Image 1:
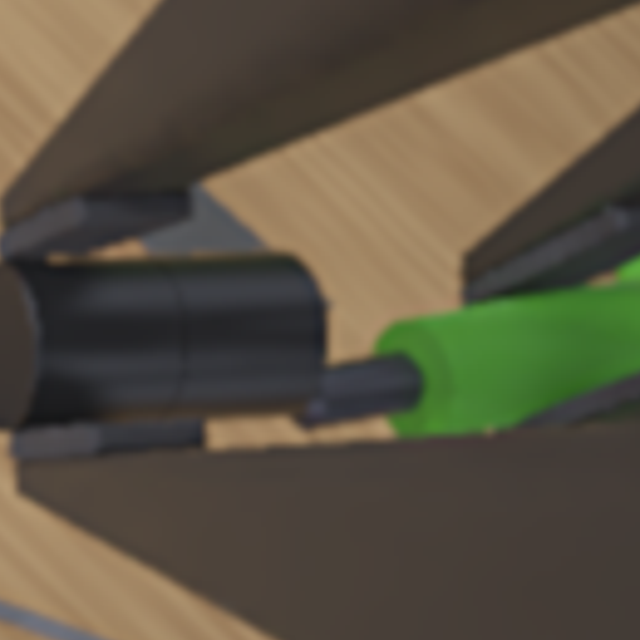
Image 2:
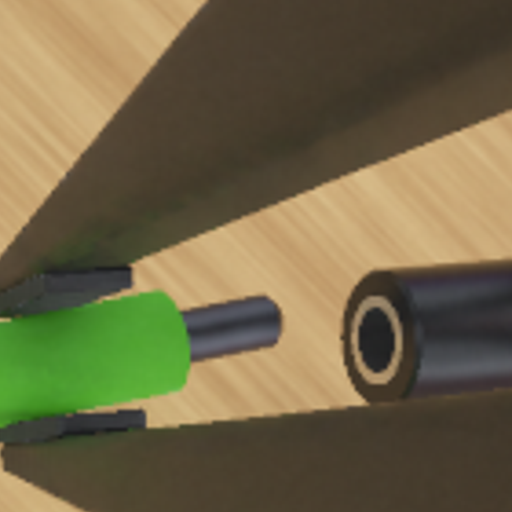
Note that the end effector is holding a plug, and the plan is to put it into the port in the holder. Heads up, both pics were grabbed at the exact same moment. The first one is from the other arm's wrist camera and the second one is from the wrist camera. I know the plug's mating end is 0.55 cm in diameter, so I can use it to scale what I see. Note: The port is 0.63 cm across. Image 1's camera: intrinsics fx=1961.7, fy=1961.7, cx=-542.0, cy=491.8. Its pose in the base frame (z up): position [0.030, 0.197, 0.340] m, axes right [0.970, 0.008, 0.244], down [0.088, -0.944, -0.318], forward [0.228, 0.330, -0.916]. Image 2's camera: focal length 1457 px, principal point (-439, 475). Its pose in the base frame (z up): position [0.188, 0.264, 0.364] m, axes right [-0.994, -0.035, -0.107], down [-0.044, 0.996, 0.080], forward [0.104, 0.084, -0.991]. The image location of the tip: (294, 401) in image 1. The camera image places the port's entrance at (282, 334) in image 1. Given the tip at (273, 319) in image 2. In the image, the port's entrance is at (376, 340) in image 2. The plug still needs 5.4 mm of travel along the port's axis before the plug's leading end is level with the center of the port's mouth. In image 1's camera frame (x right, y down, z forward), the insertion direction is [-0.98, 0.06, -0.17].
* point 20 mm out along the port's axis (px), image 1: (510, 323)
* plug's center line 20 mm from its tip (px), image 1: (503, 363)
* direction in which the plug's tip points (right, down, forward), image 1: [-0.97, 0.17, -0.19]
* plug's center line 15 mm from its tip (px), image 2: (126, 349)
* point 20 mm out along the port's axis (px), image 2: (164, 357)
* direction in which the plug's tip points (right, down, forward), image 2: [0.98, -0.20, -0.01]
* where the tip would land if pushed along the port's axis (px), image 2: (327, 315)
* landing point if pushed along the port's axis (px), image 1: (234, 405)

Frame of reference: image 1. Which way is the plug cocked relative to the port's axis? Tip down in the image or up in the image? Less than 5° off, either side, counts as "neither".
down

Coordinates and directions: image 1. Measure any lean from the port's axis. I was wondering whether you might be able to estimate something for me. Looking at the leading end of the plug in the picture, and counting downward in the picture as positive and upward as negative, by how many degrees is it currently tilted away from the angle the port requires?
+7°

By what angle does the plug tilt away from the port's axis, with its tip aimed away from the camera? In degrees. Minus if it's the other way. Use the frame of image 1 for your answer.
-2

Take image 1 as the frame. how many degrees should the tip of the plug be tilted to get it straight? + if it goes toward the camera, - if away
-2°

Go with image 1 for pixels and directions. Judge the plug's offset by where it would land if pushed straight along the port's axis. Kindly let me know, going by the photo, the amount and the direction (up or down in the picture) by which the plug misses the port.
Down, 5 mm

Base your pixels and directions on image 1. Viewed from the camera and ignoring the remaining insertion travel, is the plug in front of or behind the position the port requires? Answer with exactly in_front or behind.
behind

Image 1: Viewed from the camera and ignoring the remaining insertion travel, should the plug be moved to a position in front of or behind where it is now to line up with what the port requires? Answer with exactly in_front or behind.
in_front

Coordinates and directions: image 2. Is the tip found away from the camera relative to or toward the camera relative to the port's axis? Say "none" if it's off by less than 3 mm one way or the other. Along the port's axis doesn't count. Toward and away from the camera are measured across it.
away

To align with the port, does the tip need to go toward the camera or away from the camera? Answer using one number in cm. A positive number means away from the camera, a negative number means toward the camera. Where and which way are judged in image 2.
-0.9
